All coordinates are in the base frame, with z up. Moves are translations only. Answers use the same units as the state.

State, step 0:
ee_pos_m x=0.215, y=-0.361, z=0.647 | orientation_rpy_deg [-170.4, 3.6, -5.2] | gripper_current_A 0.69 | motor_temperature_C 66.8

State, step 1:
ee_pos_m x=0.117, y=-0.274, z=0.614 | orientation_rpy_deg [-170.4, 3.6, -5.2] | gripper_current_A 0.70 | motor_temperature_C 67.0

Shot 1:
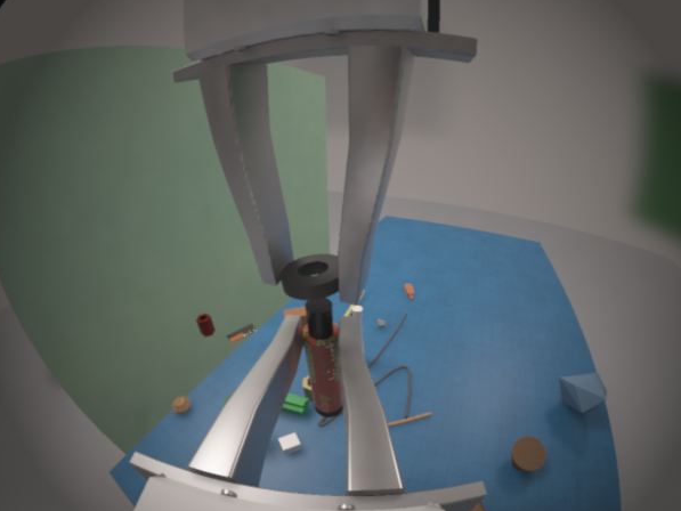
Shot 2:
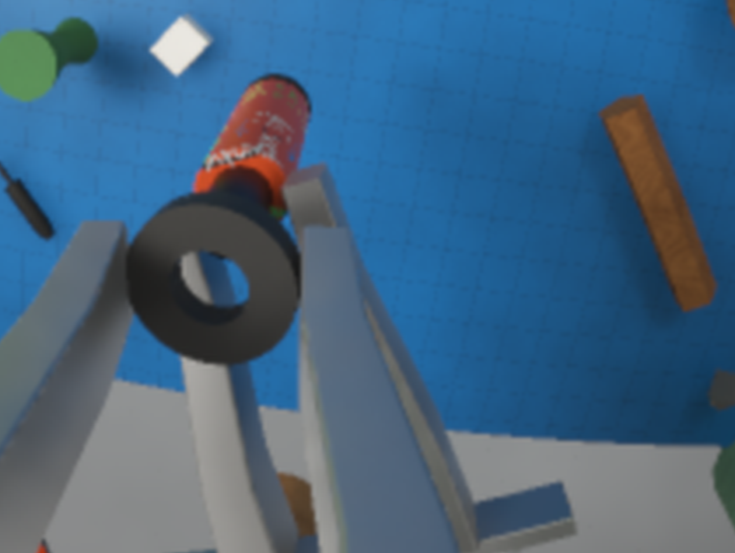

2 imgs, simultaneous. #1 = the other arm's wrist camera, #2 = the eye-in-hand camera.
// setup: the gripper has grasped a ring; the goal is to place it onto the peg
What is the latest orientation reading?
[-170.4, 3.6, -5.2]

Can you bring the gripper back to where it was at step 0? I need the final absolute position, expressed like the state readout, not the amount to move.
x=0.215, y=-0.361, z=0.647
